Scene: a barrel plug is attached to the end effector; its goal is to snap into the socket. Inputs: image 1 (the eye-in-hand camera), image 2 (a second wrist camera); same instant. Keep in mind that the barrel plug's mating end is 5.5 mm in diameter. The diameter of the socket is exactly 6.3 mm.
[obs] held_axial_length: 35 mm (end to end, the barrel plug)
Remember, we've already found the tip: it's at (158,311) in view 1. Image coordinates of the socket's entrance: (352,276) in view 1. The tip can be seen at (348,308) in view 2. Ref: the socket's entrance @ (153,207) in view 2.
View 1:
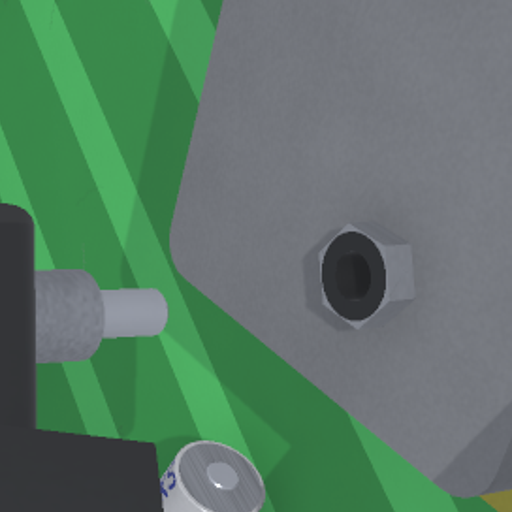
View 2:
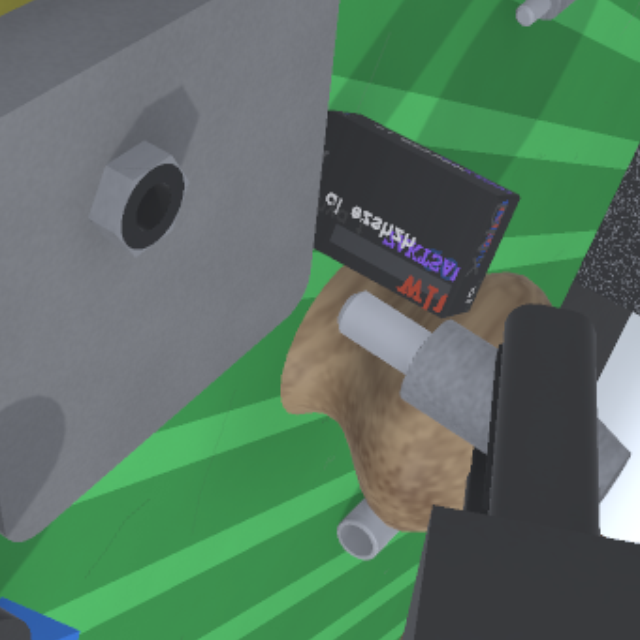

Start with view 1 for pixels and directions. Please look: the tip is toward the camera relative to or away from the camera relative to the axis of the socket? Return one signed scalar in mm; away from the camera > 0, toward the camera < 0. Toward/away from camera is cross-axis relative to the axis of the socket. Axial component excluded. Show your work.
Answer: View 1: tip at (158,311), socket at (352,276)
View 2: tip at (348,308), socket at (153,207)
Let g be the gap along the axis, d the offset away from view 1's camera, and s the offset downward in view 1
s ≈ 1.9 mm
In view 1 it looks 21.5 mm out along the axis: 0.74 g + 0.67 d - 0.01 s = 21.5
In view 2 it looks -0.8 mm across the axis (down is positive): -0.98 d - 0.21 s = -0.8
Solving: g = 28.7 mm, d = 0.4 mm
Answer: 0.4
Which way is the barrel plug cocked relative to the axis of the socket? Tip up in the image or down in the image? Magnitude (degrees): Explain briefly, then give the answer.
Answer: Tip at (158,311)
10 mm back along its center line: (86,314)
If it were straight, that would be at (84,319)
The difference has a component of 4.4 px up in the image
At about 8.79 px/mm, that's 4.4 / 8.79 = 0.5 mm
Its back end leans asin(0.5 / 10) = 3° that way, so its tip points down in the image
Answer: down, 3°
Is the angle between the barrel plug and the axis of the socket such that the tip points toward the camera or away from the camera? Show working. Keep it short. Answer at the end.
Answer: Tip at (158,311)
10 mm back along its center line: (86,314)
If it were straight, that would be at (84,319)
The difference has a component of 2.3 px toward the camera
At about 4.46 px/mm, that's 2.3 / 4.46 = 0.5 mm
Its back end leans asin(0.5 / 10) = 3° that way, so its tip points away from the camera
Answer: away
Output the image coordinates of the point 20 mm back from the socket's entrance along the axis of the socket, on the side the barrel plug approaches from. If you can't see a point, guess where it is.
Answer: (220,289)
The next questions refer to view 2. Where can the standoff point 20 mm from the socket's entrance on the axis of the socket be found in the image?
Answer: (288,282)
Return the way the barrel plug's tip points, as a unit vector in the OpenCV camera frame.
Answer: [-0.82, -0.54, 0.20]
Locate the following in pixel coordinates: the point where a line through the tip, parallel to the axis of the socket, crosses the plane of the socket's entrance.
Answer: (149,197)
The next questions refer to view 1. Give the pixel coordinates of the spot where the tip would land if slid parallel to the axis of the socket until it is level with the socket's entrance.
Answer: (352,292)
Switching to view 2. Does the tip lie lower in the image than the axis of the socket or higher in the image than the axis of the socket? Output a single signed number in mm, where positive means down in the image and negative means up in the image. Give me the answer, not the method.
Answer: -0.8
